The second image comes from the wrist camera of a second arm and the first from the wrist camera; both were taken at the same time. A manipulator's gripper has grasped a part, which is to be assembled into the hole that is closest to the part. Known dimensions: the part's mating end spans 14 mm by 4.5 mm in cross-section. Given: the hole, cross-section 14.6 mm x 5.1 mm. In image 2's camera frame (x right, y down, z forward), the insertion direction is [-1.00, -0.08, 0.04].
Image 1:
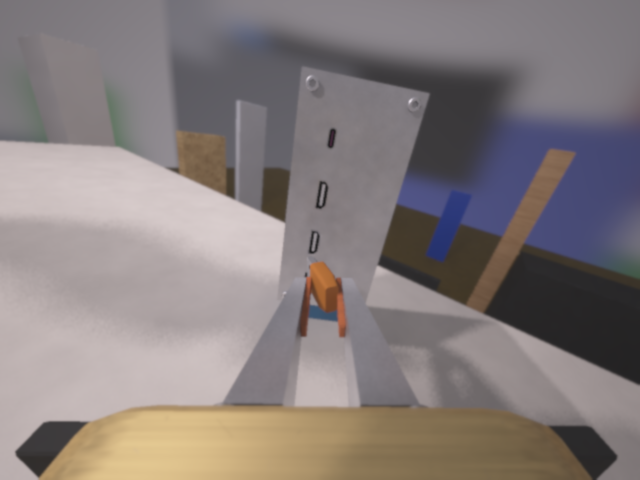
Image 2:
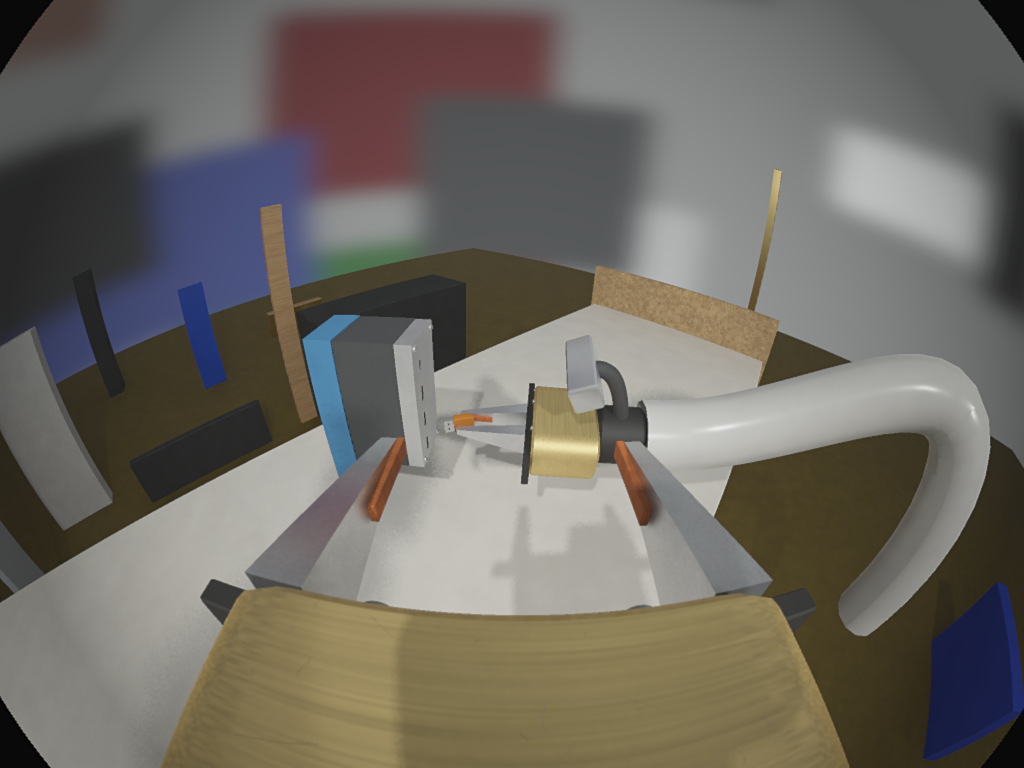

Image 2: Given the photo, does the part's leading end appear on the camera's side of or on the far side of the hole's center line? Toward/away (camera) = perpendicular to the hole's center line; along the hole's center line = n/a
Far side
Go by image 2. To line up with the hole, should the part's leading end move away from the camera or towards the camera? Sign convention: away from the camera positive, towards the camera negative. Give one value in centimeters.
-0.38
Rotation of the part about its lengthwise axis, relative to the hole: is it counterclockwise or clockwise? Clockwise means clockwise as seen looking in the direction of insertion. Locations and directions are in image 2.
Counterclockwise
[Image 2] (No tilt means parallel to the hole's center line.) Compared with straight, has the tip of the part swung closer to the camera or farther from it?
closer
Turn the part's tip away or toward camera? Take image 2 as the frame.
away
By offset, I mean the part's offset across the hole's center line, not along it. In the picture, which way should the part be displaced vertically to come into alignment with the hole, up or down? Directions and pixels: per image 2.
Up
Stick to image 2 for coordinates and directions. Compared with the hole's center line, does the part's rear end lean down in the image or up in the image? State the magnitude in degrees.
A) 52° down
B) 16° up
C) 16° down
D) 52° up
B
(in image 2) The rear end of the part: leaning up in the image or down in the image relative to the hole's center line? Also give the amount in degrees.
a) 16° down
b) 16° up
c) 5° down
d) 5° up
b
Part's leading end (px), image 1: [311, 268]
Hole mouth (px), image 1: [314, 242]
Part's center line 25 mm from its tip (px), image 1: [329, 296]
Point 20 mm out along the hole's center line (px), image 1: [312, 260]
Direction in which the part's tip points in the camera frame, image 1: [-0.36, -0.38, 0.85]
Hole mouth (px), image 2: [424, 418]
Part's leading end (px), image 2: [444, 425]
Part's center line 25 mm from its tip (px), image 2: [470, 420]
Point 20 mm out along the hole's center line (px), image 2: [446, 420]
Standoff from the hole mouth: 1.79 cm
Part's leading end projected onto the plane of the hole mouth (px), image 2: [425, 423]
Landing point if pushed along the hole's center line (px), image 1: [313, 252]
